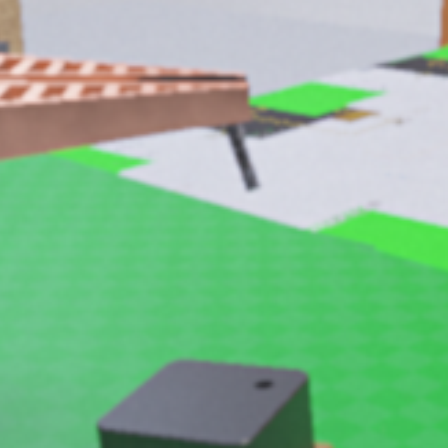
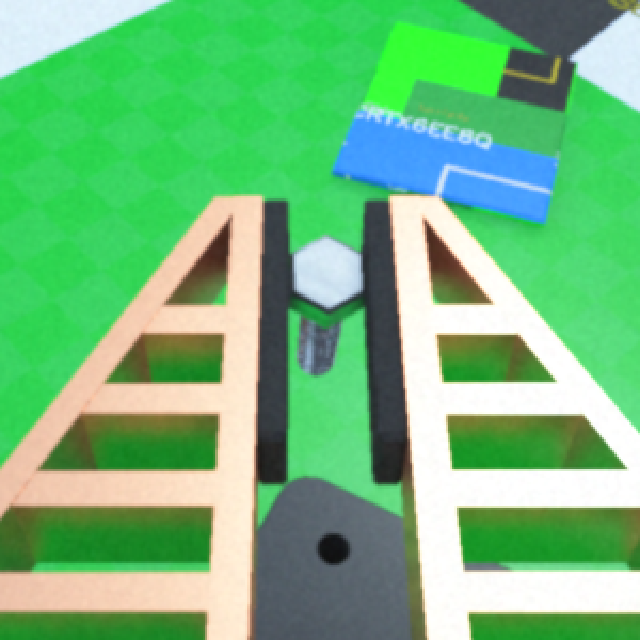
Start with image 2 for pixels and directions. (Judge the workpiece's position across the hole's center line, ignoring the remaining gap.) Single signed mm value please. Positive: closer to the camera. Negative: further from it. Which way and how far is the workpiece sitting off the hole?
-2
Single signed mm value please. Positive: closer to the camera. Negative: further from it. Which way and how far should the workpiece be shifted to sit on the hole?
2
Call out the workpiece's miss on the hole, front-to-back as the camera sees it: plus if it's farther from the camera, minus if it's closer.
+2 mm
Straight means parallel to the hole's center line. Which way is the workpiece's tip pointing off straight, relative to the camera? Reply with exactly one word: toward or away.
away
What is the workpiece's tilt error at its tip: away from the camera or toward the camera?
The tip is off by 14° away from the camera.
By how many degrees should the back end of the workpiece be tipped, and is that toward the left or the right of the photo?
2°, toward the left.
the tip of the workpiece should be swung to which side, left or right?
right
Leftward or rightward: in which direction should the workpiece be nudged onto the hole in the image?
Rightward
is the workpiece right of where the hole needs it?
no
